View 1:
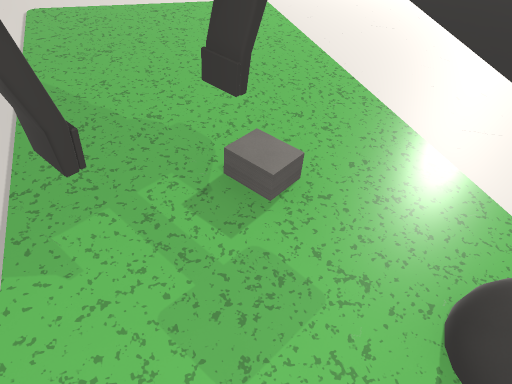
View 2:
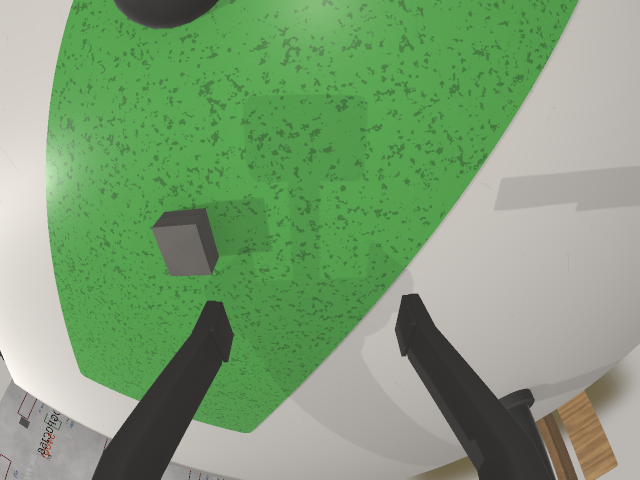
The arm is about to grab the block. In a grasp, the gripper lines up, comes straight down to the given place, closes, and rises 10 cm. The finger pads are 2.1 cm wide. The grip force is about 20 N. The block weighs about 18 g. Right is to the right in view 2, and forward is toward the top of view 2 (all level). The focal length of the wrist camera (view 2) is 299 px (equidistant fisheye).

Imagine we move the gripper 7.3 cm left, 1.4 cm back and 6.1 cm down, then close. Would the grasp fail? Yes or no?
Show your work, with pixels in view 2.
Open fingertips: (147, 256) and (246, 254)
Their height above the table: 1.2 cm
Way in: clear.
The fingers overlap it by 0.7 cm from their tips.
Width at the pads: 2.9 cm
Once gripped, the pads press on it head-on.
Weight: about 18 g
Center of mass: (186, 243), 0.9 cm horizontally from the middle of where it's gripped
The pads can hold that.
Answer: No
